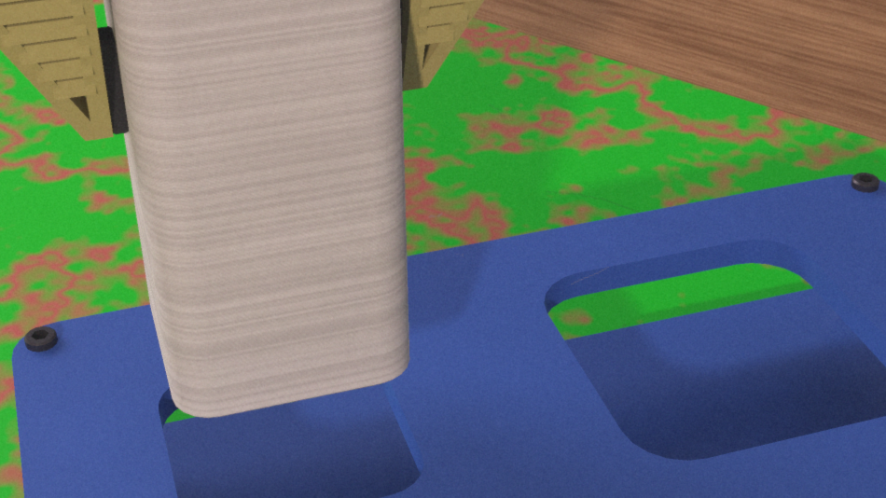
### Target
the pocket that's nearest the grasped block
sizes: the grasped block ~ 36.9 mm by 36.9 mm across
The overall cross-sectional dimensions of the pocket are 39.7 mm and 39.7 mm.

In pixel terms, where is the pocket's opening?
[287, 432]

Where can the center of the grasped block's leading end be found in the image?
[276, 332]

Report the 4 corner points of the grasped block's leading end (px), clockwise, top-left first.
[151, 291], [355, 255], [412, 377], [183, 424]

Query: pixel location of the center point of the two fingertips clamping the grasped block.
[258, 104]

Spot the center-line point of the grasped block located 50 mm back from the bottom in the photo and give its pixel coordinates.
[250, 49]

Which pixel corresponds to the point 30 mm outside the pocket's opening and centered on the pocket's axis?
[272, 286]

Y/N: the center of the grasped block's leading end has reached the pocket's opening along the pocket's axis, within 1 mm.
no

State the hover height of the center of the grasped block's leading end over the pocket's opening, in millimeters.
20 mm

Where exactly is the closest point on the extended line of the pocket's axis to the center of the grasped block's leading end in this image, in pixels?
[277, 338]

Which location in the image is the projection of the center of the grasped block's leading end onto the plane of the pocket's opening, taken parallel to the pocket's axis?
[286, 426]

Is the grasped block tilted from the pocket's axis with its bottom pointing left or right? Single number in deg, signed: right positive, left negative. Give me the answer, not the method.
0

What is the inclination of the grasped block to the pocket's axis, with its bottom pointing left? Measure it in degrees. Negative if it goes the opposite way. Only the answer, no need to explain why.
0

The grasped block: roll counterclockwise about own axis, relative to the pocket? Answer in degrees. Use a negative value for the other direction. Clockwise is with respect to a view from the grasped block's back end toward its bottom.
0

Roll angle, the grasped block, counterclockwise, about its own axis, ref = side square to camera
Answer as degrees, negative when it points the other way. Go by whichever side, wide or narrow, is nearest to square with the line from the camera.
+9

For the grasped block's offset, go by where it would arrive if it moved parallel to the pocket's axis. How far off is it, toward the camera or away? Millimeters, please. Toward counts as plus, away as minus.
-1 mm

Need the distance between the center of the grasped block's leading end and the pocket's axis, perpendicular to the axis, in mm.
1 mm
